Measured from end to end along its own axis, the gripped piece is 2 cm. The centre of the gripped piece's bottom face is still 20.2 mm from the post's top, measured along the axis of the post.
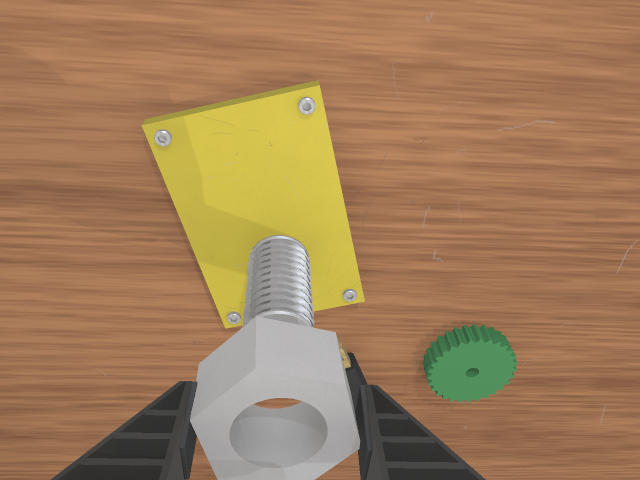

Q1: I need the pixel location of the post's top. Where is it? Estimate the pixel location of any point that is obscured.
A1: (278, 339)
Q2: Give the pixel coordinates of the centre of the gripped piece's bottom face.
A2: (277, 376)
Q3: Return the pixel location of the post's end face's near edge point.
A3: (278, 313)
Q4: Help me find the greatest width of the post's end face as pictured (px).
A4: 68 px
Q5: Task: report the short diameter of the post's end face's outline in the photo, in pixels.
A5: 49 px
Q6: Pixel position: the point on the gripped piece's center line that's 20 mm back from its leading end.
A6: (278, 433)
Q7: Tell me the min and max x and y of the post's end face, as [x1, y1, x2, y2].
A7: [244, 314, 312, 363]
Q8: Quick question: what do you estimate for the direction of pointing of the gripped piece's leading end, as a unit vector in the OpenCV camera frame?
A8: [-0.09, -0.46, 0.88]
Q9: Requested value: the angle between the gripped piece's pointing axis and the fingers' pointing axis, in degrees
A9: 9 deg
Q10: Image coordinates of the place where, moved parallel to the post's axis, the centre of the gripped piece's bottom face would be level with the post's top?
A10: (277, 327)
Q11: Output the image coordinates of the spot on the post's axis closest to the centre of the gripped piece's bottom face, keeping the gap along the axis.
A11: (277, 389)
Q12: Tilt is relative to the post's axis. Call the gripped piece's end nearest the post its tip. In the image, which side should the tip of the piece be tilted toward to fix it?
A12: Right
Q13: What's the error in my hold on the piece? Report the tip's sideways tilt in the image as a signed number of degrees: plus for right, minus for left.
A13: -2°
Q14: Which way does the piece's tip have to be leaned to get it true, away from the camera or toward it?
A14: Toward
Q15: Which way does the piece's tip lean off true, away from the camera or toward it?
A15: Away
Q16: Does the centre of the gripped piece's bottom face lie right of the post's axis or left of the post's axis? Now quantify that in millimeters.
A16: left, 0.3 mm
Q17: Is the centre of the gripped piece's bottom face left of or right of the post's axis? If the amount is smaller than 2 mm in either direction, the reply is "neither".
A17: neither
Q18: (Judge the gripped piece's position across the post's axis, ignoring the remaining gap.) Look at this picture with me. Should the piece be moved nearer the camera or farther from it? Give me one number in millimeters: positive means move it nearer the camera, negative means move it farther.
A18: -5.1 mm
